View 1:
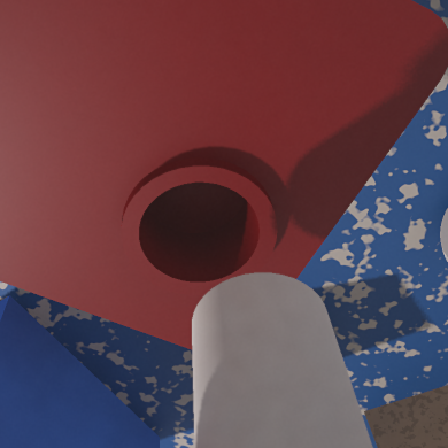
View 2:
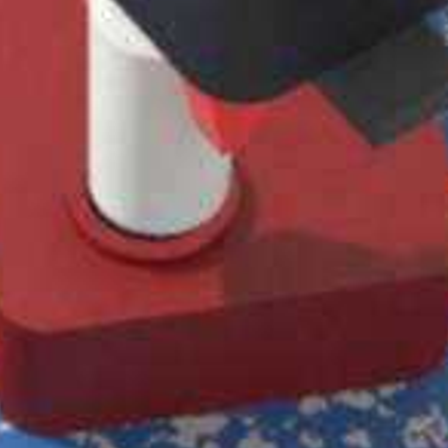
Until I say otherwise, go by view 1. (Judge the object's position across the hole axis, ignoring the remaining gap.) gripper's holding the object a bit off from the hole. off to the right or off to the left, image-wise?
to the right
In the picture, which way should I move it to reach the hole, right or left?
left
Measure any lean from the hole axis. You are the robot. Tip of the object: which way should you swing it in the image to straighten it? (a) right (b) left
b
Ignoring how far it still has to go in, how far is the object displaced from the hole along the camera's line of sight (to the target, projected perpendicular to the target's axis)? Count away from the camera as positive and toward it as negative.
+7.9 mm
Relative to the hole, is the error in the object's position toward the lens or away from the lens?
Away from the lens
